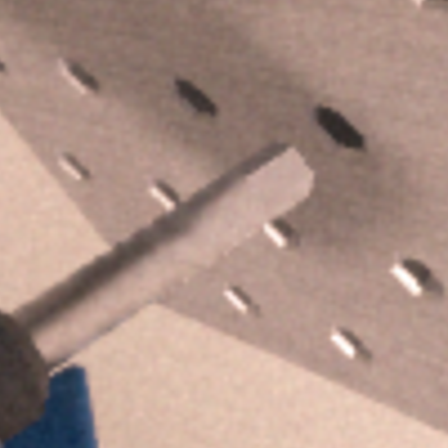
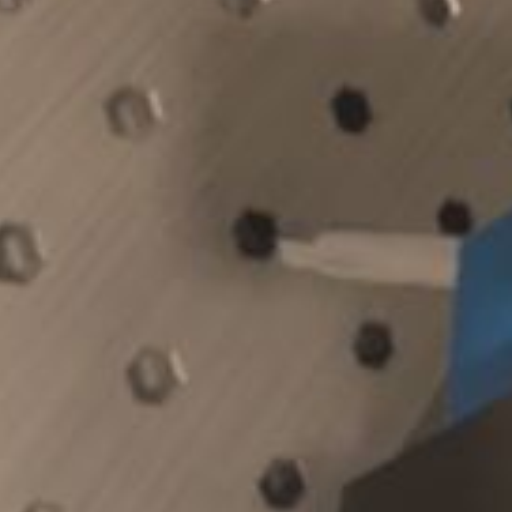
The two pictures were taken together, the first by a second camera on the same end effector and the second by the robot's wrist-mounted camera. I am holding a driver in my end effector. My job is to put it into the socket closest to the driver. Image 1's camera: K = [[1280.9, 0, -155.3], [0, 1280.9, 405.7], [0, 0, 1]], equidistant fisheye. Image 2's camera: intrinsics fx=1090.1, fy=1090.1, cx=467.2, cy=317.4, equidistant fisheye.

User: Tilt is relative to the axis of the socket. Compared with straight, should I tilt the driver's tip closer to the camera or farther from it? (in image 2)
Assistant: Farther from the camera.

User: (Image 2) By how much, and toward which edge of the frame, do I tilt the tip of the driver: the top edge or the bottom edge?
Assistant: 13.5° toward the bottom edge

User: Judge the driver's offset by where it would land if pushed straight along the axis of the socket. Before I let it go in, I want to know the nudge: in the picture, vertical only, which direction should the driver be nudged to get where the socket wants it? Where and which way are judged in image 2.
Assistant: Up

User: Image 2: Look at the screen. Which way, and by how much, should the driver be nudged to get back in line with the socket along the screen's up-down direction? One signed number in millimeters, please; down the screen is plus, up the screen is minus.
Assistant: -3.1 mm
